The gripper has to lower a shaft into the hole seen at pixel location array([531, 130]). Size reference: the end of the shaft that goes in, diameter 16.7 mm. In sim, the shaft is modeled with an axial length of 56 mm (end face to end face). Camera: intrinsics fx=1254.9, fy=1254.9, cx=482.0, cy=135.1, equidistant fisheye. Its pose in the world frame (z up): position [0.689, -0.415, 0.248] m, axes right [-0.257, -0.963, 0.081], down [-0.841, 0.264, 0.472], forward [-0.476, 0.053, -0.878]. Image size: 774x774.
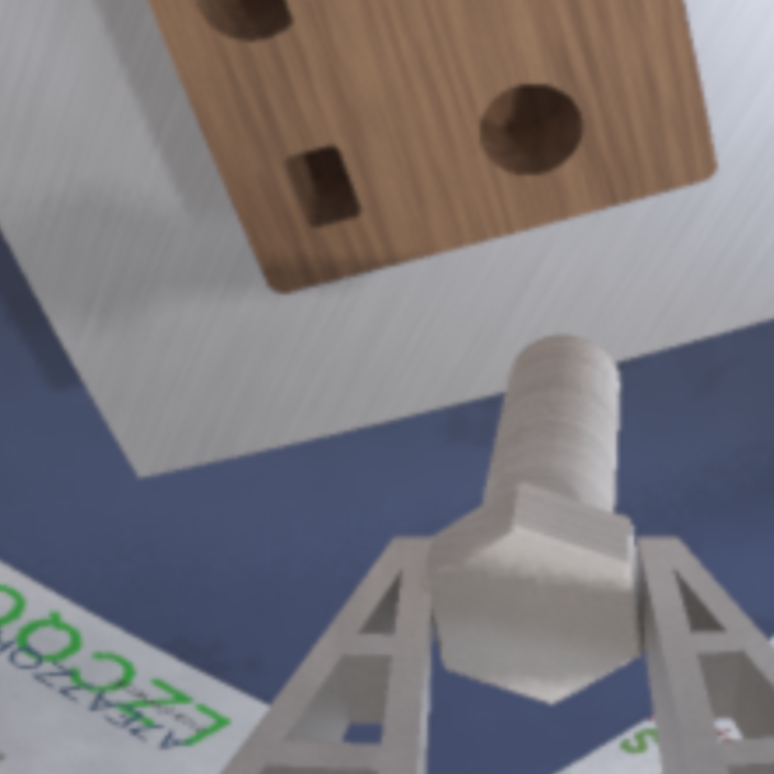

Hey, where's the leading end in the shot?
x=564, y=383

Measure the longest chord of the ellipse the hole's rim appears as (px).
105

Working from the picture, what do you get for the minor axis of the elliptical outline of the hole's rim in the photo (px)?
91

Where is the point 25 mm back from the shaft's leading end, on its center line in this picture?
x=552, y=473

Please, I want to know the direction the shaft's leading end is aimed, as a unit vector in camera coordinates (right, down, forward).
[0.12, -0.30, 0.95]

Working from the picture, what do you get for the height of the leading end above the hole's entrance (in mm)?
32.9

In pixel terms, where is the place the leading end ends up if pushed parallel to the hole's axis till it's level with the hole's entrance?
x=538, y=262

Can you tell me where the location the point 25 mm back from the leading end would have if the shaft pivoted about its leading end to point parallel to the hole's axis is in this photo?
x=588, y=499

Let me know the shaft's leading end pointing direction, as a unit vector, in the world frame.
[-0.23, -0.14, -0.96]

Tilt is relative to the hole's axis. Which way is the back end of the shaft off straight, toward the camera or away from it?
Toward the camera, by 13°.

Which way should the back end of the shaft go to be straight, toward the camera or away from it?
Away from the camera, by 13°.

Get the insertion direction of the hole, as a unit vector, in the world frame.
[0.00, 0.00, -1.00]

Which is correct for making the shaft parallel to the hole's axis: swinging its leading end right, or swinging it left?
Left

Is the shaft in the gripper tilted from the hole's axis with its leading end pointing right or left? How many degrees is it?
9 deg right

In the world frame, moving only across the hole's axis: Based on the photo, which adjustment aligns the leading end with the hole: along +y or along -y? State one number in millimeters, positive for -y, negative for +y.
5.0

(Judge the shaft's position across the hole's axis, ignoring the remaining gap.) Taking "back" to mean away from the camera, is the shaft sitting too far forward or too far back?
too far back

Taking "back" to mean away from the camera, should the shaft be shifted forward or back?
forward

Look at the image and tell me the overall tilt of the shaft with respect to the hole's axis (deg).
16
